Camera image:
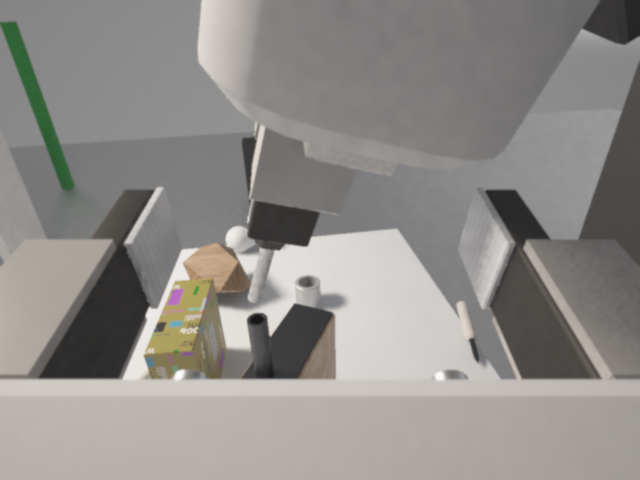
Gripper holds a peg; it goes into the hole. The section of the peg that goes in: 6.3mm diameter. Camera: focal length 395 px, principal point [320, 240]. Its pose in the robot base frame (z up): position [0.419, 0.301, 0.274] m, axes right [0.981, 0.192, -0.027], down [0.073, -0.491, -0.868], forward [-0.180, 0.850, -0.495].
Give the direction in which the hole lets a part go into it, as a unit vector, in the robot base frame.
[0.00, 0.00, -1.00]
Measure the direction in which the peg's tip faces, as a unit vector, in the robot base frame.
[-0.33, 0.10, -0.94]
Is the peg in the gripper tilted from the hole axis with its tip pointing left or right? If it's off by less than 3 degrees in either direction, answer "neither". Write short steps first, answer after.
Tip at [254, 299]
30 mm back along its center line: [266, 253]
If it were straight, that would be at [246, 244]
The difference has a component of 18.0 px right
At about 2.34 px/mm, that's 18.0 / 2.34 = 7.7 mm
Its top leans asin(7.7 / 30) = 15° that way, so its tip points left
So: left
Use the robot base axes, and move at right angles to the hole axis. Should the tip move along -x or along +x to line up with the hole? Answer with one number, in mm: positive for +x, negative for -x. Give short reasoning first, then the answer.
Move right ≈ 0.1 mm, along [0.91, 0.41, 0.00]
Move to the far side ≈ 0.0 mm, along [-0.41, 0.91, 0.00]
x: 0.1 × 0.91 + 0.0 × -0.41 = 0.1 mm
So: +0.1
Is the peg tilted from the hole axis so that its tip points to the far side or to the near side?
far side
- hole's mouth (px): [257, 319]
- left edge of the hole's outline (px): [249, 320]
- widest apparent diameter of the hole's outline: 15 px
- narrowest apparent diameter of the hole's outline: 10 px
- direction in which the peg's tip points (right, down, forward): [-0.28, 0.74, 0.61]
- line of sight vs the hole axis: 50 degrees
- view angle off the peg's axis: 41 degrees
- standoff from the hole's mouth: 12.3 mm
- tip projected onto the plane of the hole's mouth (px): [256, 319]
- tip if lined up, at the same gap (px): [254, 299]
